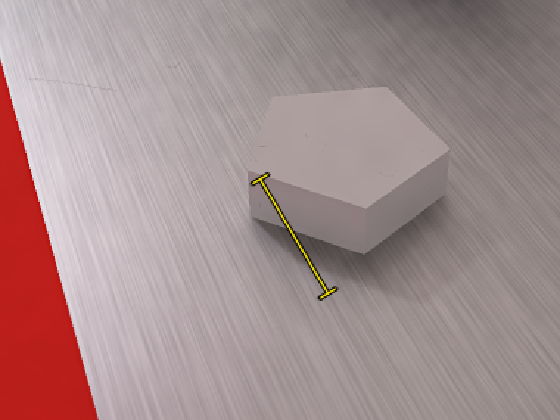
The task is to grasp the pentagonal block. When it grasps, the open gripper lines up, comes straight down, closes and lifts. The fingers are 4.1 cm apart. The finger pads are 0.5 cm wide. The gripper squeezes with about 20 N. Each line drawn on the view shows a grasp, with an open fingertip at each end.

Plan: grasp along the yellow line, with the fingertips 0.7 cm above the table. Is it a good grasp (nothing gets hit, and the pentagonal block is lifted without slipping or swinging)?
No.
